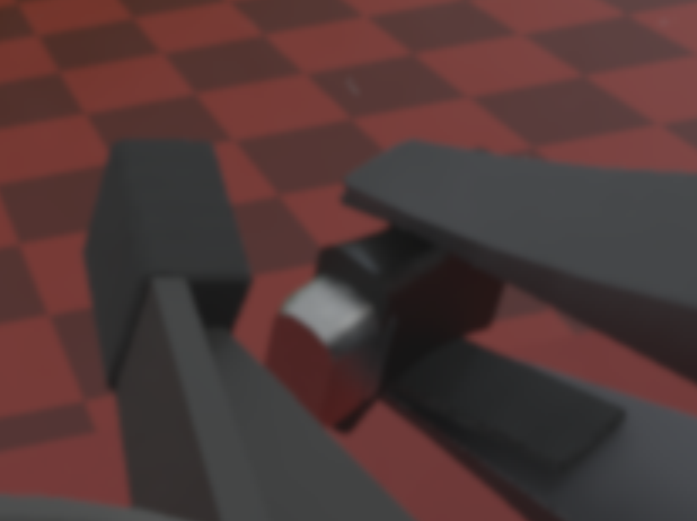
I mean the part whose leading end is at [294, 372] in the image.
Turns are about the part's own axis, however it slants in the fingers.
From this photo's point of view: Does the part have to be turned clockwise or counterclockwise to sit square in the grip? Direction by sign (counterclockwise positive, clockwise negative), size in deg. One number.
16
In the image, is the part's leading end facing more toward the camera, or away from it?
Toward
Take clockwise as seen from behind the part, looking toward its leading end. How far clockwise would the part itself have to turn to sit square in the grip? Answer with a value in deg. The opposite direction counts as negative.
16
